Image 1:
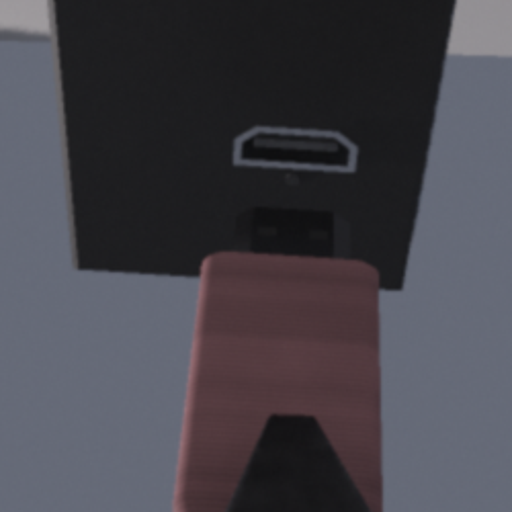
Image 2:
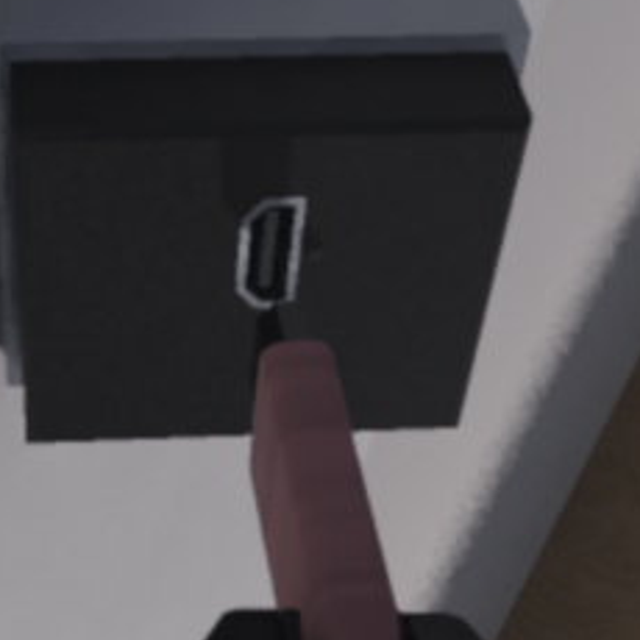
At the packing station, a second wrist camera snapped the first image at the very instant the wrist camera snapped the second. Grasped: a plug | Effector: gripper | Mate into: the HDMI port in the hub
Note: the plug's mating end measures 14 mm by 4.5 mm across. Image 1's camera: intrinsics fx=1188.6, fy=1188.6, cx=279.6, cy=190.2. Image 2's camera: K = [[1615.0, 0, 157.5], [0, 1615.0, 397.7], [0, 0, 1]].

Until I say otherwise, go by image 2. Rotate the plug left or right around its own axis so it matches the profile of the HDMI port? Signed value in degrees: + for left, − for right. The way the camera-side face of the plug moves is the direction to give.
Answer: 0
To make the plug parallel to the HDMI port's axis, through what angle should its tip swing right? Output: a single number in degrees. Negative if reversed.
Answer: 2
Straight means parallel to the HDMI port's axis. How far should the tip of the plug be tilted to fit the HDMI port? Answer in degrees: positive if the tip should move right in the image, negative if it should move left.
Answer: +2°
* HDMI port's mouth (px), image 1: (295, 148)
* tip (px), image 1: (292, 220)
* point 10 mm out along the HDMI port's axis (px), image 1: (293, 200)
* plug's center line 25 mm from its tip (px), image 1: (284, 386)
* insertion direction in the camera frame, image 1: [0.04, -0.68, 0.74]
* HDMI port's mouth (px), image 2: (269, 254)
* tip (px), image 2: (274, 347)
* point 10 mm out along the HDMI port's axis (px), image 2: (280, 315)
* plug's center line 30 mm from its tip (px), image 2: (323, 569)
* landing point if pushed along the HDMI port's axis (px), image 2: (257, 254)
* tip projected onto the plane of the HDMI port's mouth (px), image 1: (296, 141)
